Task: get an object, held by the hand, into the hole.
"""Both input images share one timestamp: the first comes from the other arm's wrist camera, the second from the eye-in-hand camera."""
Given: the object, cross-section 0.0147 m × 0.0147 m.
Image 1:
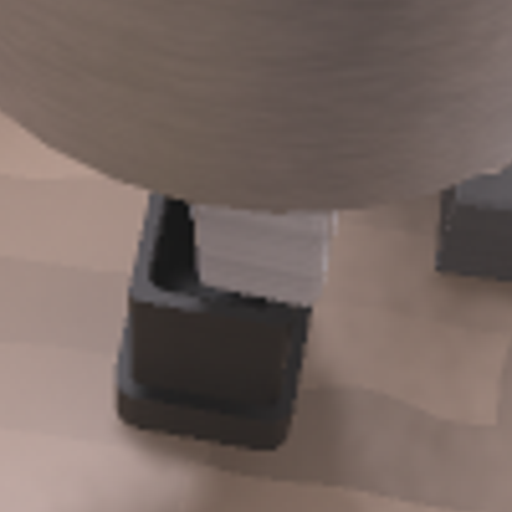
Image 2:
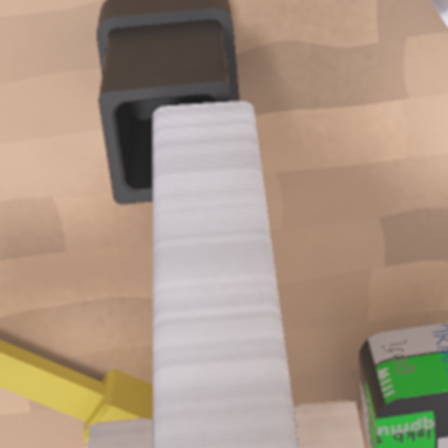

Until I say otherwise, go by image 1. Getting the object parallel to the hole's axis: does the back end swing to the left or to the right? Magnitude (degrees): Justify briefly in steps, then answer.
Tip at [269, 237]
10 mm back along its center line: [270, 213]
If it were straight, that would be at [274, 197]
The difference has a component of 2.2 px to the left
At about 8.83 px/mm, that's 2.2 / 8.83 = 0.2 mm
Its back end leans asin(0.2 / 10) = 1° that way, so its tip points to the right
Final answer: 1° right
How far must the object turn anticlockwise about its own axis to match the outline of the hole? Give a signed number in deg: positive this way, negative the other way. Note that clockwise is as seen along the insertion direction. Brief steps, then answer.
Across its tip, its midline runs from [208, 224] to [331, 249]
Matched to the hole, that would run from [208, 226] to [331, 247]
So it's rolled about 2° clockwise
Final answer: +2
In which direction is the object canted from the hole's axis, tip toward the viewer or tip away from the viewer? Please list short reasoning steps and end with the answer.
If it were straight, the object would be seen about 27° from end-on
It's seen about 15° from end-on
Its back end leans 27 - 15 = 12° toward the viewer, so its tip points away from the viewer
Final answer: away
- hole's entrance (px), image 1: [223, 239]
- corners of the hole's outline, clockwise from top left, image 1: [173, 173], [296, 195], [275, 308], [148, 285]
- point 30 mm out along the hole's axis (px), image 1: [233, 112]
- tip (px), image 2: [205, 142]
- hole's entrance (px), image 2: [170, 144]
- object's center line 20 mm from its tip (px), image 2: [212, 239]
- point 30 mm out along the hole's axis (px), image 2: [170, 260]
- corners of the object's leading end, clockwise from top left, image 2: [152, 107], [253, 100], [255, 175], [160, 182]
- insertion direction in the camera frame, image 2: [-0.09, -0.42, 0.90]
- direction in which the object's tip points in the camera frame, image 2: [-0.09, -0.60, 0.80]
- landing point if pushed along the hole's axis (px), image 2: [205, 137]
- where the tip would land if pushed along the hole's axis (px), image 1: [269, 243]
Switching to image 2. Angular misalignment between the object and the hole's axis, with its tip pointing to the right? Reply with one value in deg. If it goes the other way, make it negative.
0
